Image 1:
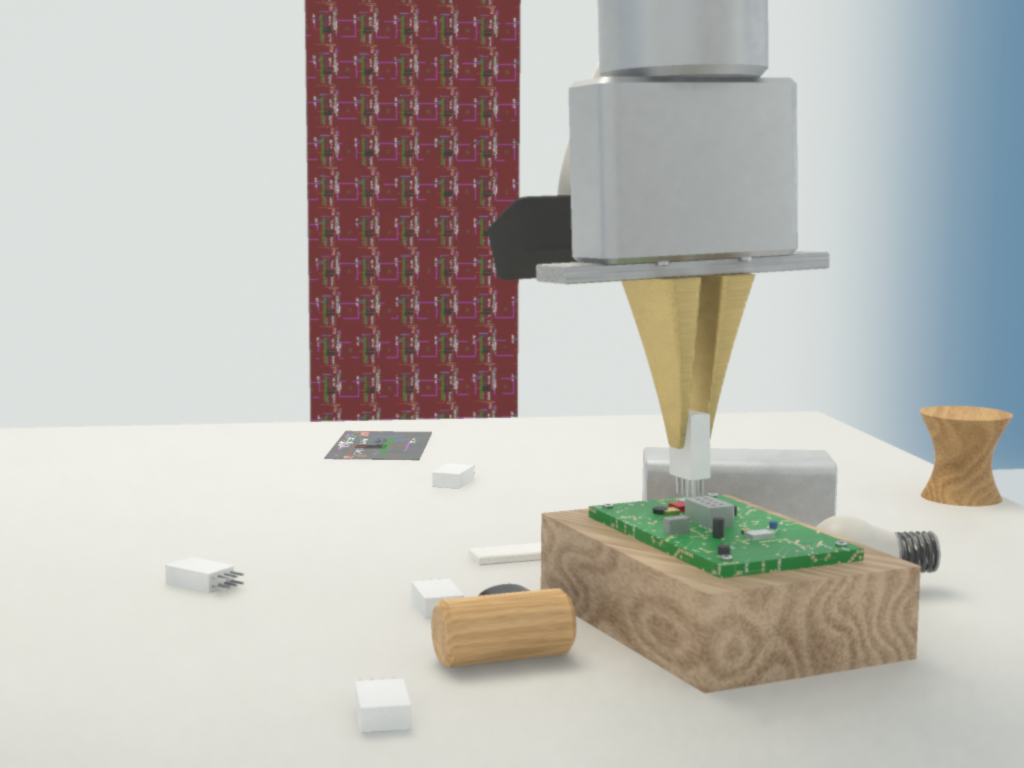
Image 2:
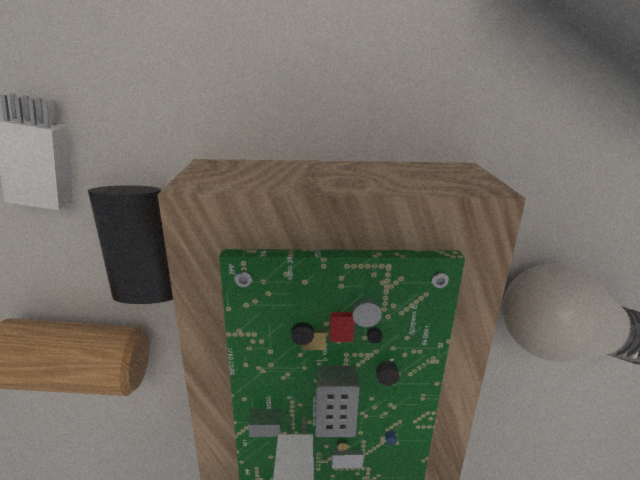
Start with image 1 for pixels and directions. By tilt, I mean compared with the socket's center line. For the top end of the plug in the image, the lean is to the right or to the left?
left
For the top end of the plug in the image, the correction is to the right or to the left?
right
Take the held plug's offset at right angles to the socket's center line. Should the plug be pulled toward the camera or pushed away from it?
pushed
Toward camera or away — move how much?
7.7 mm away from the camera.
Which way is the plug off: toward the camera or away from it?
Toward the camera, 7.7 mm.
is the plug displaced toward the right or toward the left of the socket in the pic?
toward the left
